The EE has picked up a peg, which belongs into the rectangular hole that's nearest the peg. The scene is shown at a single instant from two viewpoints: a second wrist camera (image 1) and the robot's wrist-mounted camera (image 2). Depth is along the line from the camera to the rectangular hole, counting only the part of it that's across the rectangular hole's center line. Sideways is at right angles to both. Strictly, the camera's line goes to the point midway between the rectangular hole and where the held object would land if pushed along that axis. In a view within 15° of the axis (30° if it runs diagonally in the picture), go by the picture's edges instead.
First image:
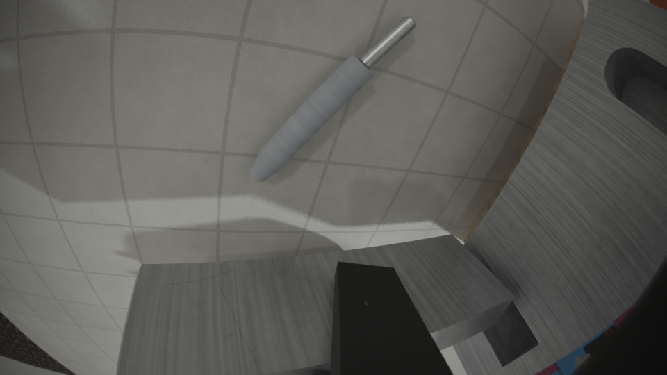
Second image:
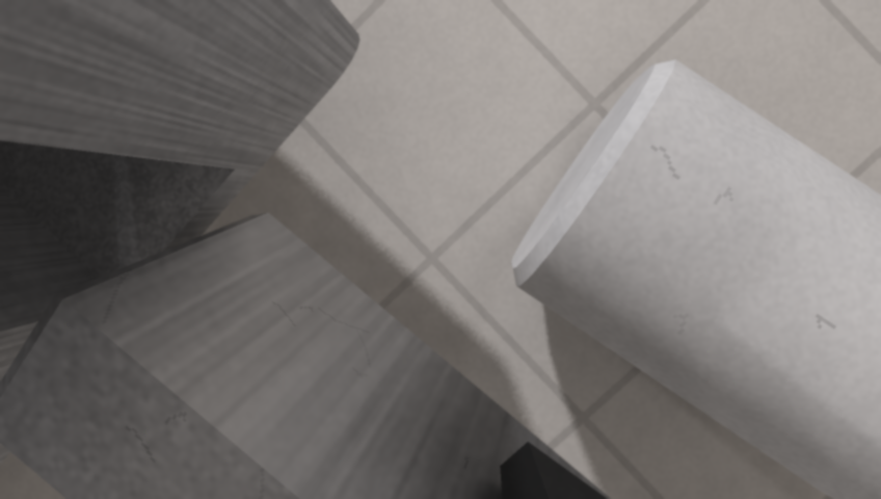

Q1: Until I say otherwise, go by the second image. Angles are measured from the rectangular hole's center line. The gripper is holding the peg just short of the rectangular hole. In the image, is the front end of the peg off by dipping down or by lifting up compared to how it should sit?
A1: down

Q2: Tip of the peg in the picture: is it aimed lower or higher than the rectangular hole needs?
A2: lower

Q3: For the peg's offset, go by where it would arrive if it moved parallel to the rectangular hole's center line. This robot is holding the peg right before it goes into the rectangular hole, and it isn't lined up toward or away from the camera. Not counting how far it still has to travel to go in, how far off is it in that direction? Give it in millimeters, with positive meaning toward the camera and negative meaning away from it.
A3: -13.8 mm
